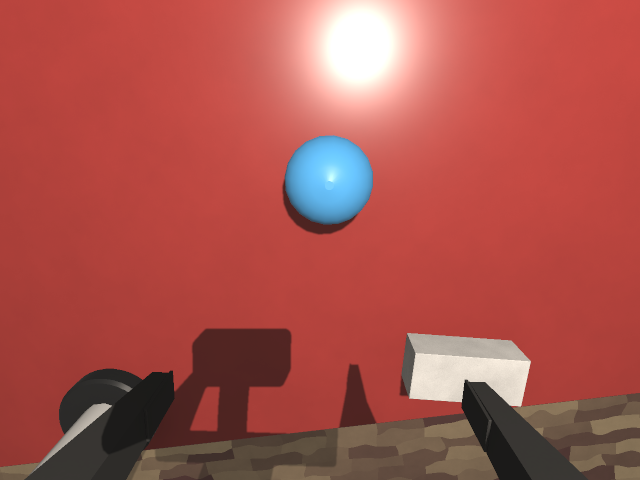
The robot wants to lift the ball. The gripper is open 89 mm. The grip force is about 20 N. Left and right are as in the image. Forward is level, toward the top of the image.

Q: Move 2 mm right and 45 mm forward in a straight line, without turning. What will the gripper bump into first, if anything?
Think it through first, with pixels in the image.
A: Path of the gripper's tip: (318, 388) to (324, 248)
Height above the table: 237 mm to 237 mm
Nothing is in the way.
Answer: Nothing
